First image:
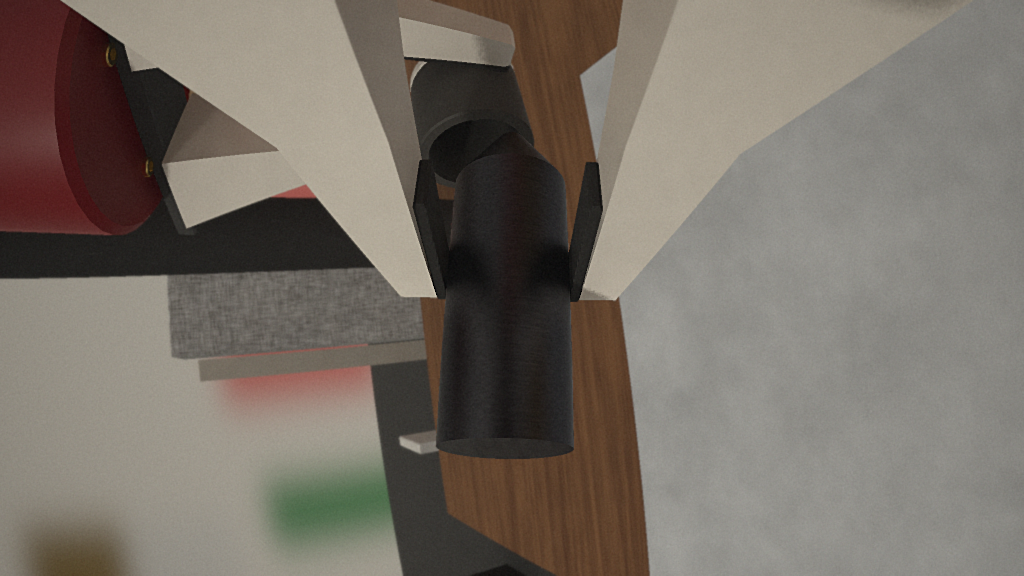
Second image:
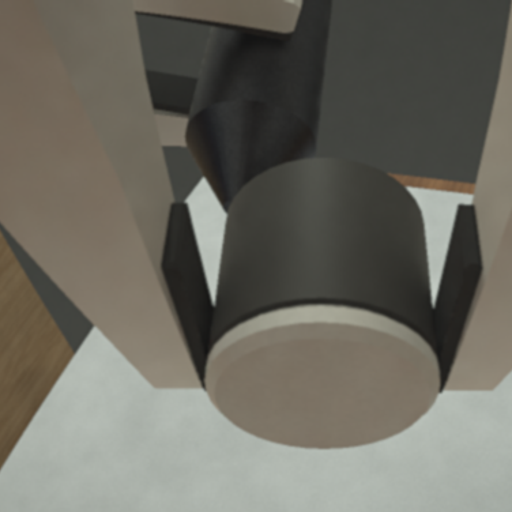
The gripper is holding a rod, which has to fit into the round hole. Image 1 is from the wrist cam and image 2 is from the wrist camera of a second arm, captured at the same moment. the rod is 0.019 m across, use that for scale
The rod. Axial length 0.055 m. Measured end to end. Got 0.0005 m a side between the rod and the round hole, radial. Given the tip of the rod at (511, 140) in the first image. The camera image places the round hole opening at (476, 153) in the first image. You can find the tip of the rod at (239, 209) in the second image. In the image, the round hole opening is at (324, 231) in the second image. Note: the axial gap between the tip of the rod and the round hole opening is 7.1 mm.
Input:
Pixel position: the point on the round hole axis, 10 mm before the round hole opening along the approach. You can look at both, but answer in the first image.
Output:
(483, 190)
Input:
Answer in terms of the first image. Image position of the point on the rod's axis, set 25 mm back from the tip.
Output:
(508, 257)
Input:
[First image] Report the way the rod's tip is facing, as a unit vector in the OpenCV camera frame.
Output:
[0.02, -0.90, 0.44]
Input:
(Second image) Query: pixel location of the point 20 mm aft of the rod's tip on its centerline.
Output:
(257, 101)
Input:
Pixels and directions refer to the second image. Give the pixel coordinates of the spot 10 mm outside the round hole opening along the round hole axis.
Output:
(325, 177)
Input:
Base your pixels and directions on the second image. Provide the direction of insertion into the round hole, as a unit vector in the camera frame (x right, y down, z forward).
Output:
[-0.01, 0.86, -0.52]
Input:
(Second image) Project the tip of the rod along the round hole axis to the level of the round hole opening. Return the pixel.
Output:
(235, 248)
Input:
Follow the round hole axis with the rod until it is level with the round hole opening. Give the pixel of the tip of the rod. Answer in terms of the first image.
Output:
(504, 114)
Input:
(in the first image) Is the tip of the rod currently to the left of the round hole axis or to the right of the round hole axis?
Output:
right
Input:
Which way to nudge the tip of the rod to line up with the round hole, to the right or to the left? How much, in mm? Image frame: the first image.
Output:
left, 7 mm
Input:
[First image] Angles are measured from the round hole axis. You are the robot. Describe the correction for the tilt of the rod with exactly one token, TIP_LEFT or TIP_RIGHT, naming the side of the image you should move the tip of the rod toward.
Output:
TIP_LEFT
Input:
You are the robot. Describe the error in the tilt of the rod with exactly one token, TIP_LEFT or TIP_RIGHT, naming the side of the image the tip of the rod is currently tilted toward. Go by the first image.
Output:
TIP_RIGHT
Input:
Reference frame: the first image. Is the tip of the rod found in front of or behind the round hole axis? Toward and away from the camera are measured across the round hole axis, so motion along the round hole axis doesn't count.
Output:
in front
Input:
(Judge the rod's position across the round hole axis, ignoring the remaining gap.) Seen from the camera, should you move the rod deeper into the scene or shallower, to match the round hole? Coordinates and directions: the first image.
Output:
Deeper
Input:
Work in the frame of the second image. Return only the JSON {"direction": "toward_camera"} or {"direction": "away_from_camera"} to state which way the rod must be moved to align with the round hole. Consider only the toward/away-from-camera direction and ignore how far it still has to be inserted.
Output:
{"direction": "toward_camera"}
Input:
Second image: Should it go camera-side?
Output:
Yes.
